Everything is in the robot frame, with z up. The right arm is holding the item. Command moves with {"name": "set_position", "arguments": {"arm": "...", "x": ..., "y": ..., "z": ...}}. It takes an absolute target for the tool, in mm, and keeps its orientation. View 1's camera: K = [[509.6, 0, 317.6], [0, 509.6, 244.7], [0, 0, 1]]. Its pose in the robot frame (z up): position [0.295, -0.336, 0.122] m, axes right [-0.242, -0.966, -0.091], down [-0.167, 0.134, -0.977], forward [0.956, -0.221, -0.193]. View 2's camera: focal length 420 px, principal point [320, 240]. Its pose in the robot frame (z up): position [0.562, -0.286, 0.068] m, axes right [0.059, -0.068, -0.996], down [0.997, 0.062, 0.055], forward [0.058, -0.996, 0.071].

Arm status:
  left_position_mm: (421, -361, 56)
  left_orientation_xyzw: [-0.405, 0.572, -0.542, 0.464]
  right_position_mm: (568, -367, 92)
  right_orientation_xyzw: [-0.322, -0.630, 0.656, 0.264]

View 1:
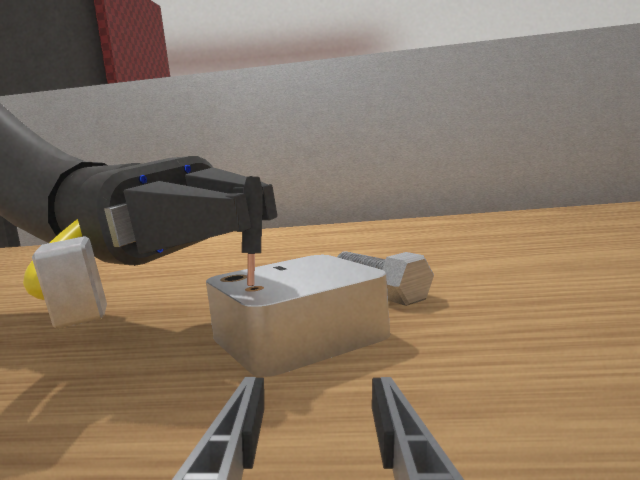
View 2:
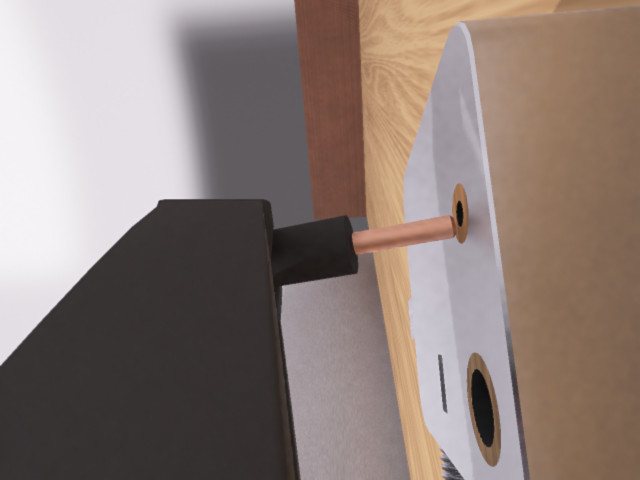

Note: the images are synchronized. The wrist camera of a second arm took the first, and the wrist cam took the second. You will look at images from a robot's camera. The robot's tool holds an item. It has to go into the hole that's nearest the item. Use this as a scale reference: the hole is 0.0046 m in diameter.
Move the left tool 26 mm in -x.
{"name": "set_position", "arguments": {"arm": "left", "x": 395, "y": -361, "z": 56}}
